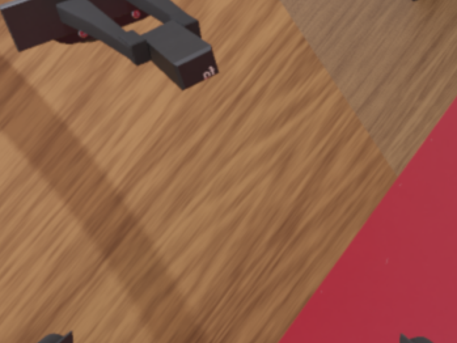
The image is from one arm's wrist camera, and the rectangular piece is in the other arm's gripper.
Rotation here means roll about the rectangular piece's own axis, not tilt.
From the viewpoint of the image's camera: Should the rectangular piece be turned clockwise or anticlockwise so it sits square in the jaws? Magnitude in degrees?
6° clockwise
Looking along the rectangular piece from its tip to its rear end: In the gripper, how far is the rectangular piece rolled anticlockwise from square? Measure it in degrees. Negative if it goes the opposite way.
6
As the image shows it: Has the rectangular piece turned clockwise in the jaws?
No
